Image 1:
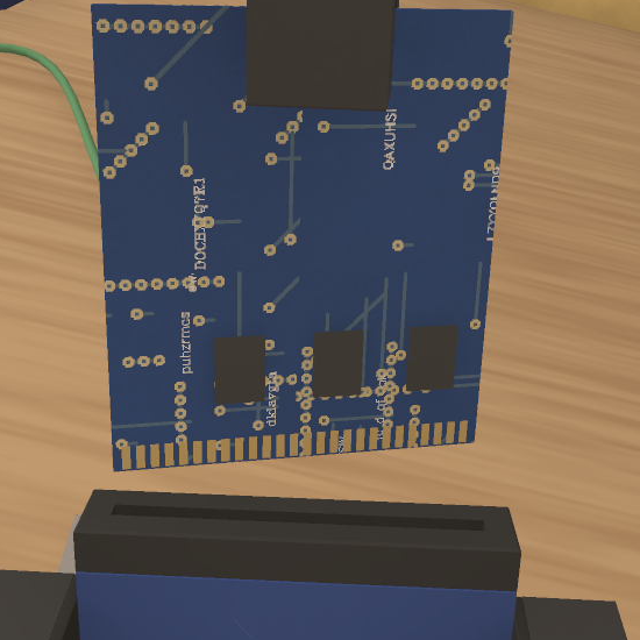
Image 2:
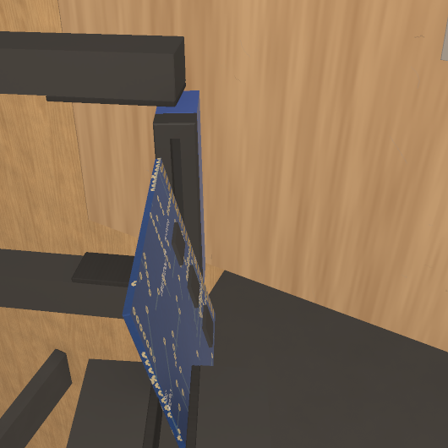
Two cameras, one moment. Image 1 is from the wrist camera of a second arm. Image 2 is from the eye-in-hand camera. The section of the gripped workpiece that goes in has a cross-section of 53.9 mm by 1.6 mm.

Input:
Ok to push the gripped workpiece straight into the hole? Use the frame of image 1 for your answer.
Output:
Not yet. Twist the gripped workpiece 14° clockwise, as seen from its tail end. Shift the gripped workpiece 2.7 mm towards the camera. Then push it straight in.
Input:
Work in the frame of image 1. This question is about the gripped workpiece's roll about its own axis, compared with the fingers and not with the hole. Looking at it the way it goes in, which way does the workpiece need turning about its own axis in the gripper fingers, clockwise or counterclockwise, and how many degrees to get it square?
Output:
18° clockwise
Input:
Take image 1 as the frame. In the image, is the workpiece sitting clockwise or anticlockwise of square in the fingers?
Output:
anticlockwise
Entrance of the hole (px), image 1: (298, 517)
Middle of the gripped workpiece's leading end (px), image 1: (299, 454)
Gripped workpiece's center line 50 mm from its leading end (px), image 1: (308, 114)
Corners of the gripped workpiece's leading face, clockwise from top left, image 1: (118, 466), (466, 438), (469, 443), (118, 472)
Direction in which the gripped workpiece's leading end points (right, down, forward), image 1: [-0.03, 0.94, 0.33]
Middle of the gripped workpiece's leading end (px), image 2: (187, 240)
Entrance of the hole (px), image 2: (179, 223)
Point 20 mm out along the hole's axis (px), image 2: (174, 264)
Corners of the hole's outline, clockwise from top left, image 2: (169, 138), (180, 138), (188, 298), (179, 298)
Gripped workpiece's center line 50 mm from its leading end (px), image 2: (173, 368)
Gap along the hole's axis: 9.0 mm
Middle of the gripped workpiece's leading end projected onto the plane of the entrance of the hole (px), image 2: (188, 223)
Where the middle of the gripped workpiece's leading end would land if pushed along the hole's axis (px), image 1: (298, 507)
